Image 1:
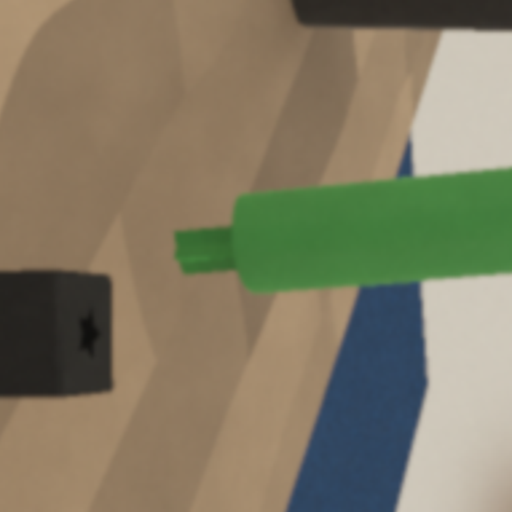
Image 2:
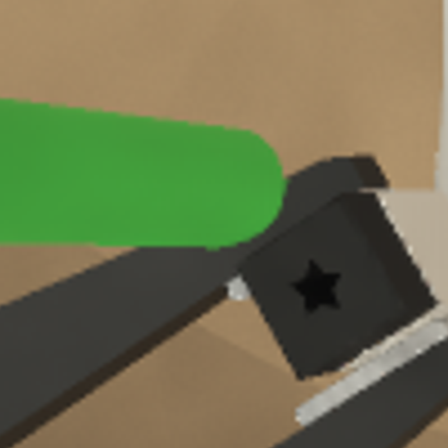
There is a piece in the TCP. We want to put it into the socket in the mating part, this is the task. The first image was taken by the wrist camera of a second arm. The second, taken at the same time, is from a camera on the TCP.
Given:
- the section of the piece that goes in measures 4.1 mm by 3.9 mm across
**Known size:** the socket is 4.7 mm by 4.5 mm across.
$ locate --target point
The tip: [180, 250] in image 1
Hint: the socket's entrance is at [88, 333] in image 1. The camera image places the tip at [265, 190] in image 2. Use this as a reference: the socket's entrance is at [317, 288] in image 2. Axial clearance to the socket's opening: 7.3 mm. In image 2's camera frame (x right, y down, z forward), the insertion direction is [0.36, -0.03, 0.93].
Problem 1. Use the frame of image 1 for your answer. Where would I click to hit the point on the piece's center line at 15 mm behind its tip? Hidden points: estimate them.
[347, 235]
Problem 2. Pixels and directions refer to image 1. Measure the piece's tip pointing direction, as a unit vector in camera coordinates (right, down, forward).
[-0.96, 0.06, 0.27]
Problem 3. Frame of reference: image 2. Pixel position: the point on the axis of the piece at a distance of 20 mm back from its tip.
[131, 180]
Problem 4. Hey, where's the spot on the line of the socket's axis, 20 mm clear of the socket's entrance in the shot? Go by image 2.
[203, 304]
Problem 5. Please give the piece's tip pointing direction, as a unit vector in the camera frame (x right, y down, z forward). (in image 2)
[0.39, 0.02, 0.92]
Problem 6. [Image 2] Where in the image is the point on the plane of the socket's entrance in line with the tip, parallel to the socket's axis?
[304, 189]
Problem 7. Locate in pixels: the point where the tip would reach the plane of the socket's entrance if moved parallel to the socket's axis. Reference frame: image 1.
[102, 252]
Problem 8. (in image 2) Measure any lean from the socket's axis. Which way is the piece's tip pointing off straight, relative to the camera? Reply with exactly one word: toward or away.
toward
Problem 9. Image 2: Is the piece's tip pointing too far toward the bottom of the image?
Yes
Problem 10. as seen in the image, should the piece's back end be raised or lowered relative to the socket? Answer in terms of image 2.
it should be lowered.
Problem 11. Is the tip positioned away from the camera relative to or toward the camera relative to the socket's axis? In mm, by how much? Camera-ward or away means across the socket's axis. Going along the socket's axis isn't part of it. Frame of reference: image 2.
0.3 mm away
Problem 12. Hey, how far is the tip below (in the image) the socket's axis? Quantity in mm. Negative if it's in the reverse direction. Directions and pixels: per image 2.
-7.8
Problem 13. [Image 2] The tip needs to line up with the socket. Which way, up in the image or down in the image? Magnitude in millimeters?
7.8 mm down
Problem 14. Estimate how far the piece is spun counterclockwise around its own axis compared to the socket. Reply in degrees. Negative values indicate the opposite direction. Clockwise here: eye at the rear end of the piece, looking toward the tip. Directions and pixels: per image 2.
-12
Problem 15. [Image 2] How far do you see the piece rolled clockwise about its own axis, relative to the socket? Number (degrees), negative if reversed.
12
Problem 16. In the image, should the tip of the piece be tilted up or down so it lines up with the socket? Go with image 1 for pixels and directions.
up
